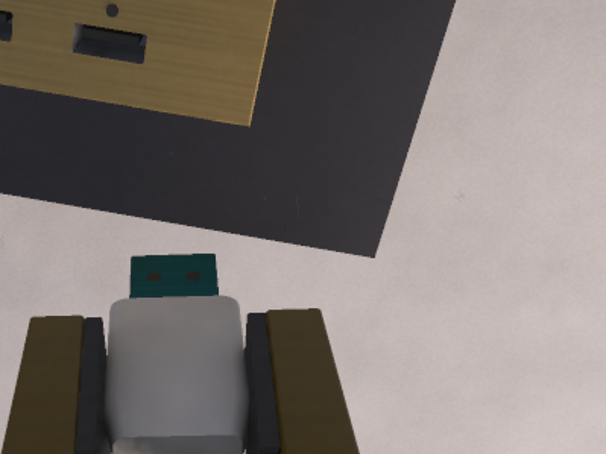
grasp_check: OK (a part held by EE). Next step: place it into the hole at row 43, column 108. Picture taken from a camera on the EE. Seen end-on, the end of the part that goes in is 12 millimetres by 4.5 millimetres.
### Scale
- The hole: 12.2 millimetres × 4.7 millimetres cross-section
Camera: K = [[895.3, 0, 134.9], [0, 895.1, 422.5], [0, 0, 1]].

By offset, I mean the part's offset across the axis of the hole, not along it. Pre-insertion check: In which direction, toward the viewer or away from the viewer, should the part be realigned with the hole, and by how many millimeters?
Toward the viewer, 15.2 mm
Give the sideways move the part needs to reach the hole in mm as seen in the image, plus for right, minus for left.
-21.0 mm
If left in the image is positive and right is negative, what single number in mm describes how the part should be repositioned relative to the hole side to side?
+21.0 mm
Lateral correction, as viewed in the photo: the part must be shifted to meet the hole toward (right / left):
Left
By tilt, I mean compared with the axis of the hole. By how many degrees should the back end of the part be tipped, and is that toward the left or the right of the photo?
8.5°, toward the left.
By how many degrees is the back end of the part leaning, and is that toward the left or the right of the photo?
8.5°, toward the right.
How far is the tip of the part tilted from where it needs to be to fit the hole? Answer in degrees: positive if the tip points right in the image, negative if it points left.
-8.5°
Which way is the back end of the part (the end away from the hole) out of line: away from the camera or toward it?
Away from the camera
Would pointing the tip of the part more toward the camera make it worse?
Yes
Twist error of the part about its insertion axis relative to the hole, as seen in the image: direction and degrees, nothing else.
counterclockwise 9.6°
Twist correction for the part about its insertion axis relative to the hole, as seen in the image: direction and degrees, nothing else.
clockwise 9.6°
